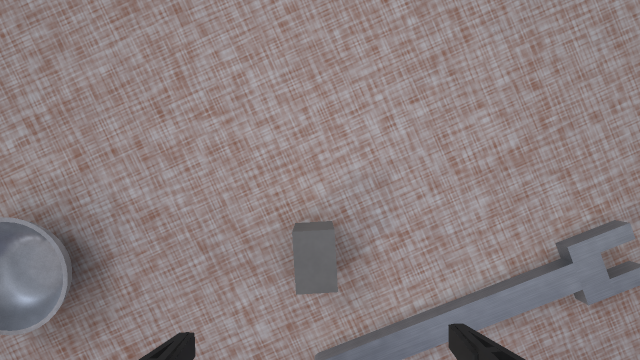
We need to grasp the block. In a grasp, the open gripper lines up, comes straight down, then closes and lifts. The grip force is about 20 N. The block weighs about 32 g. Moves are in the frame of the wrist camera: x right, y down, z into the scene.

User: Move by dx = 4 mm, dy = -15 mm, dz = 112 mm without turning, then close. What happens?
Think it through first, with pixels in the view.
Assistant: Open fingertips: (260, 244) and (391, 240)
Their height above the table: 14 mm
Way in: clear.
The fingers overlap it by 18 mm from their tips.
Width at the pads: 27 mm
Once gripped, the pads press on it about 5° from head-on.
Weight: about 32 g
Center of mass: (315, 255), 8 mm horizontally from the middle of where it's gripped
The pads can hold that.
Answer: It's held firmly, and lifts cleanly.

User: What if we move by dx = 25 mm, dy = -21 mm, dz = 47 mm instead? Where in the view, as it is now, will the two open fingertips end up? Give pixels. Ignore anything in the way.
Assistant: (281, 255) and (462, 249)

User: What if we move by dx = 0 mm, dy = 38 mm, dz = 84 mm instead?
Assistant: (246, 339) and (395, 334)

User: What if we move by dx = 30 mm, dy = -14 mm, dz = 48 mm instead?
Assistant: (290, 269) and (470, 263)
